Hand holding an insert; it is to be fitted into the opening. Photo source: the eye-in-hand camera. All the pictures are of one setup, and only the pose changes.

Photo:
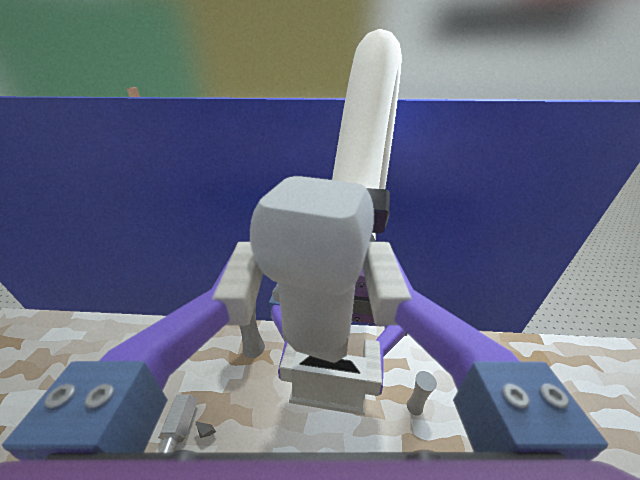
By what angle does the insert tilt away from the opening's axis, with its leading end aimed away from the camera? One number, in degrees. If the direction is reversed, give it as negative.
9
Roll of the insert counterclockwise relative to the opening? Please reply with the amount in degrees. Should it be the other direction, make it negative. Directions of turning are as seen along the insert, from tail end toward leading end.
-9
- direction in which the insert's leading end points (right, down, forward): [-0.01, 0.84, 0.55]
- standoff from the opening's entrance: 0.0108 m

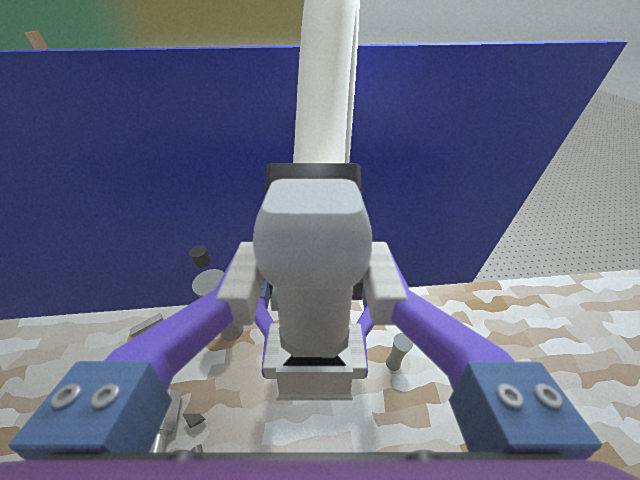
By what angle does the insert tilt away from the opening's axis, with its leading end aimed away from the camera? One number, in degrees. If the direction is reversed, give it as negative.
0
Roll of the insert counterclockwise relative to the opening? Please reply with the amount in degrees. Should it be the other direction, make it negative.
0
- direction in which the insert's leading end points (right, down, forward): [-0.01, 0.84, 0.55]
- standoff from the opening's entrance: 0.0059 m

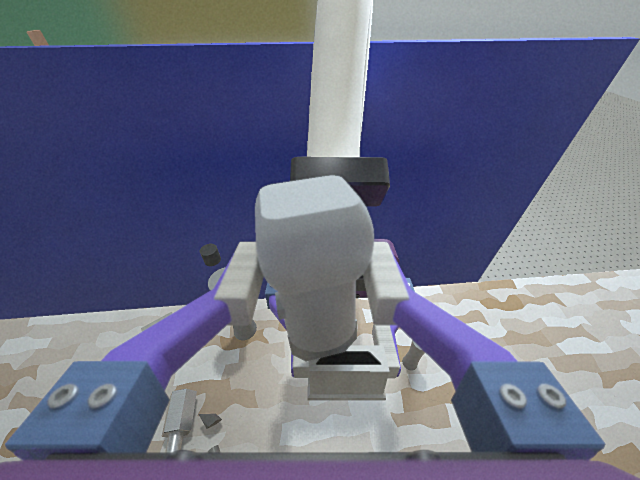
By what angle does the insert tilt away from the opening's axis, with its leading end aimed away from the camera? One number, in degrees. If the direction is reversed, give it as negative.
1
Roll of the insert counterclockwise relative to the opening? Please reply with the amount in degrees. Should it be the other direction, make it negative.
12
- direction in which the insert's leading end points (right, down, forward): [0.08, 0.83, 0.55]
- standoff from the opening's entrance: 0.0010 m
